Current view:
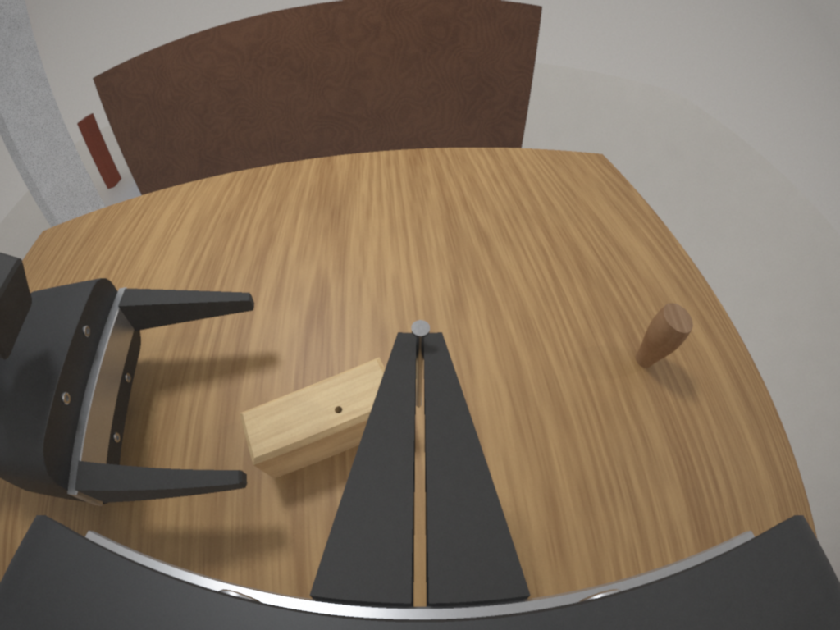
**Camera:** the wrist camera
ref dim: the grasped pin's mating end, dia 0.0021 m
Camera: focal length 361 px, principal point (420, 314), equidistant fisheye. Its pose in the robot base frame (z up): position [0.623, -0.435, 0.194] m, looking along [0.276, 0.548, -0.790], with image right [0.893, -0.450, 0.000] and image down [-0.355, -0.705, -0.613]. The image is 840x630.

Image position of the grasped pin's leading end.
(418, 407)

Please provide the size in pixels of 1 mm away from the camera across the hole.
2.3

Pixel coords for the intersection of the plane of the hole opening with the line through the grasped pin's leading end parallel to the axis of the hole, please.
(418, 407)

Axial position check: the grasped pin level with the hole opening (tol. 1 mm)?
yes

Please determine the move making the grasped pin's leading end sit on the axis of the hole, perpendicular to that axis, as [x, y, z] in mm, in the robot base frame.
[-28.4, 12.6, 0.0]

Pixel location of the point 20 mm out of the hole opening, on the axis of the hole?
(327, 386)

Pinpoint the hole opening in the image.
(338, 409)

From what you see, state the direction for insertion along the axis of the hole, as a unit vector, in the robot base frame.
[0.00, 0.00, -1.00]

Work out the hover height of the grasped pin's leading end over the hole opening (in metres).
0.000 m

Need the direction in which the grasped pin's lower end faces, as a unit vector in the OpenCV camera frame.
[-0.01, 0.57, 0.82]

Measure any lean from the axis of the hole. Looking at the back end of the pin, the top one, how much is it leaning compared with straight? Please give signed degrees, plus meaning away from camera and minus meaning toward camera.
-3.2°

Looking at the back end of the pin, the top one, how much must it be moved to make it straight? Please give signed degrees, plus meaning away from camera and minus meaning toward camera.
+3.2°

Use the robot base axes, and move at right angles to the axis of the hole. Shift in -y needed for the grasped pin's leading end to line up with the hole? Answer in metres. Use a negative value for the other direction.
-0.013

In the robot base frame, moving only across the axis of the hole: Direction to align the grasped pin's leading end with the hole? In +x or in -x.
-x

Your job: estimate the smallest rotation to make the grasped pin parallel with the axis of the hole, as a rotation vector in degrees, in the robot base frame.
[-3, 1, 0]
